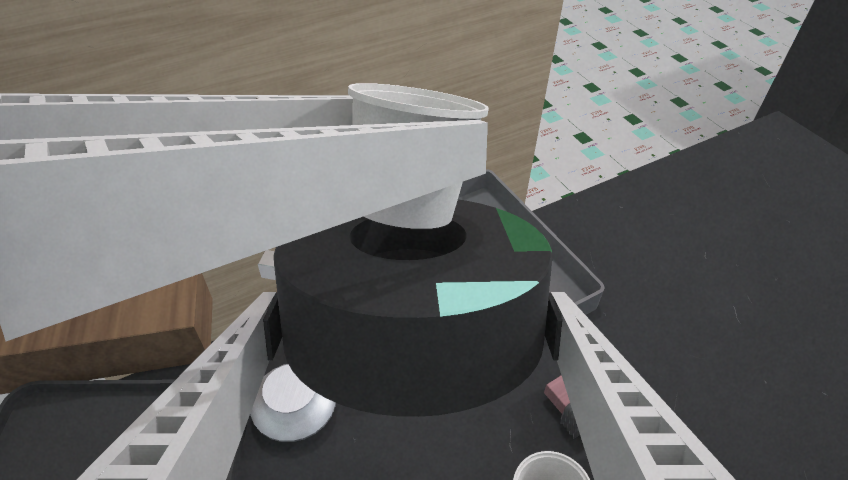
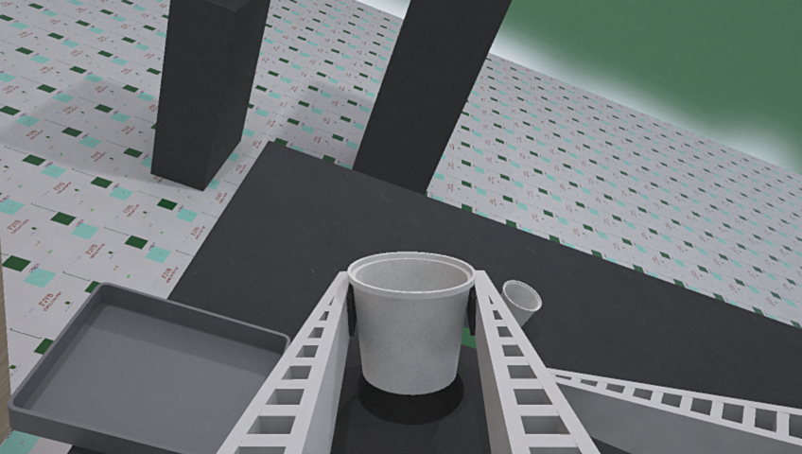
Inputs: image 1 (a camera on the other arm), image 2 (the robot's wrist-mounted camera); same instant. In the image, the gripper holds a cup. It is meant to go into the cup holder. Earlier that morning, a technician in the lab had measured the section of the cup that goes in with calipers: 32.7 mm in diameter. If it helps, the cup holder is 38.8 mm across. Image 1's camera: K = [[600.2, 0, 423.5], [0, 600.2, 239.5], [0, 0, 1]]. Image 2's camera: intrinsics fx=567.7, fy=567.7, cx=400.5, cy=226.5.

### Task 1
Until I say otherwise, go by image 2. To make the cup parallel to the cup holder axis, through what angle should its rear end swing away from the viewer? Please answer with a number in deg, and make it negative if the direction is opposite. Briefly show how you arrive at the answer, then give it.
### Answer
If it were straight, the cup would be seen about 52° from end-on
It's seen about 62° from end-on
Its rear end leans 62 - 52 = 10° away from the viewer, so its leading end points toward the viewer
Answer: -10
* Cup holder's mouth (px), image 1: (408,234)
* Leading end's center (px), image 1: (402,210)
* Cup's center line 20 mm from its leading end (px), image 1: (411,150)
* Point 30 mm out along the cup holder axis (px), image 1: (407,146)
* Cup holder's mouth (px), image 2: (410,386)
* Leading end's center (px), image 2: (409,370)
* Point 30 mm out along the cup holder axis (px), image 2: (410,315)
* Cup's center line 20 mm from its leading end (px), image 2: (410,316)
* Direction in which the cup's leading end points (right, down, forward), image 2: [-0.02, 0.97, 0.24]
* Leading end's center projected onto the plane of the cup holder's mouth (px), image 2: (409,390)
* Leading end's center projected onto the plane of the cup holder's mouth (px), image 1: (402,235)
